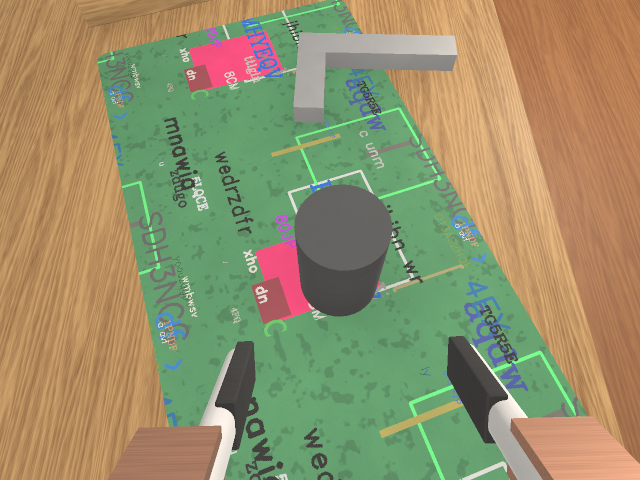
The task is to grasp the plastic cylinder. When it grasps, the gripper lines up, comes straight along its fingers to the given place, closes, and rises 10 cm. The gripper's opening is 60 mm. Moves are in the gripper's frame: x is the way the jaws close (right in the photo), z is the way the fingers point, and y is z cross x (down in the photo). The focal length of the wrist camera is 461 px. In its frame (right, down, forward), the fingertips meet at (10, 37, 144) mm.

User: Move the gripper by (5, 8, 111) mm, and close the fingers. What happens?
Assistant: It slips out as the fingers close.

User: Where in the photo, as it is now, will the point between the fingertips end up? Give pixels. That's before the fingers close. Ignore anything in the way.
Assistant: (344, 275)

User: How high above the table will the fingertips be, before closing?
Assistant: 66 mm

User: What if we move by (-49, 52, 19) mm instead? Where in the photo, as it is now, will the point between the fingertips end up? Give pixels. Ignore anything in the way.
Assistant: (218, 465)

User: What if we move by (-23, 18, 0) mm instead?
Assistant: (281, 412)

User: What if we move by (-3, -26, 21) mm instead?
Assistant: (337, 261)

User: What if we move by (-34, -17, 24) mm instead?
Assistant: (250, 283)
